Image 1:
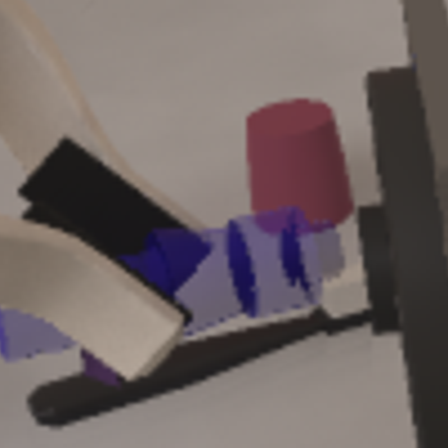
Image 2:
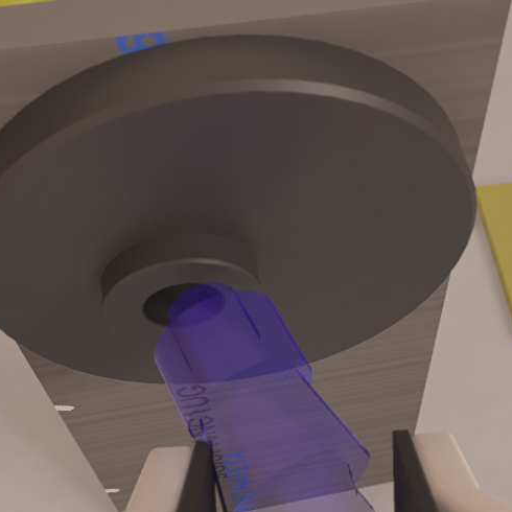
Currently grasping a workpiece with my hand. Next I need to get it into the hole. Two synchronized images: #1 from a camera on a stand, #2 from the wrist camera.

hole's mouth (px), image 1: (364, 271)
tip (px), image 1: (335, 247)
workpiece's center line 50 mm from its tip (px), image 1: (44, 313)
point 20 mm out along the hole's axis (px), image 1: (247, 288)
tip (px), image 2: (200, 305)
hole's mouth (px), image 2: (184, 306)
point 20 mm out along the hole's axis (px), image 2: (201, 434)
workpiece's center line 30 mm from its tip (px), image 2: (299, 491)
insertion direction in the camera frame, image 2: [-0.22, -0.83, 0.52]
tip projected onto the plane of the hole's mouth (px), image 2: (196, 279)
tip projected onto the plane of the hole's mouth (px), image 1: (360, 244)
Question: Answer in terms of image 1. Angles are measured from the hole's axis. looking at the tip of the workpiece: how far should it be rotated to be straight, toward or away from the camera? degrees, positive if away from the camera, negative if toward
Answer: -16°
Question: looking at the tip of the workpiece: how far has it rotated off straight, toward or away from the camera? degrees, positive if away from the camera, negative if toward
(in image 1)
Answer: +16°
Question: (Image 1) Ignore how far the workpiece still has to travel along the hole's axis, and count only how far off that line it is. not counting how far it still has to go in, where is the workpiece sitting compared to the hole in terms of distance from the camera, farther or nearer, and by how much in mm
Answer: nearer, 5.0 mm
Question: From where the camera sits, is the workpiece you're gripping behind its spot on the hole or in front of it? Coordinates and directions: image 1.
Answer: In front
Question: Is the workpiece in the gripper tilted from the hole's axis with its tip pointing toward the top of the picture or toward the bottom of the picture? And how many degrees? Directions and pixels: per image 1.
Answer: up, 4 degrees
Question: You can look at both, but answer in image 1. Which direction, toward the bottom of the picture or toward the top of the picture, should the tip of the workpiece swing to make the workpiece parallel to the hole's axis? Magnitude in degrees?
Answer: down, 4 degrees
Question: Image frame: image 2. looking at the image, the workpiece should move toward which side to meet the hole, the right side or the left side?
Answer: the left side
